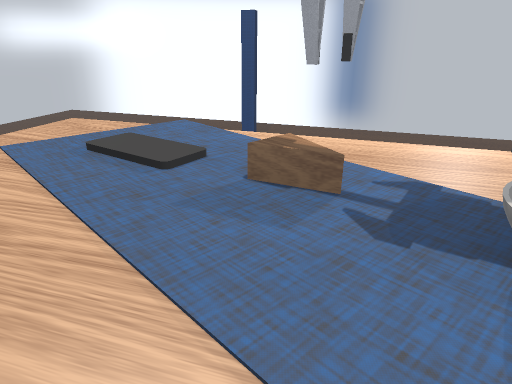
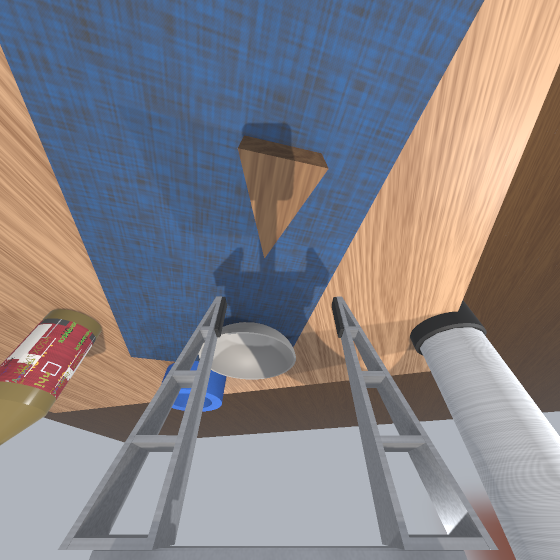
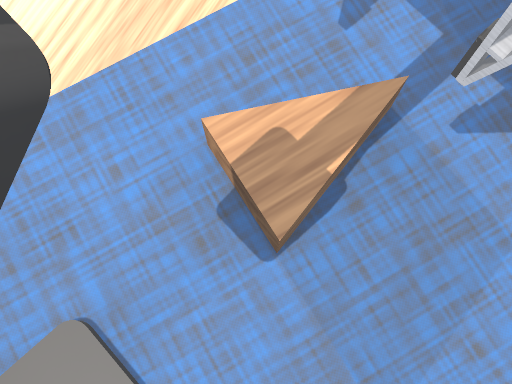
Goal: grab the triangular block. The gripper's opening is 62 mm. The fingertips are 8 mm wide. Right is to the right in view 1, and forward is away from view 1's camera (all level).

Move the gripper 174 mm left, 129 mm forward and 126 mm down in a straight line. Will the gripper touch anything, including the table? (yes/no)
yes
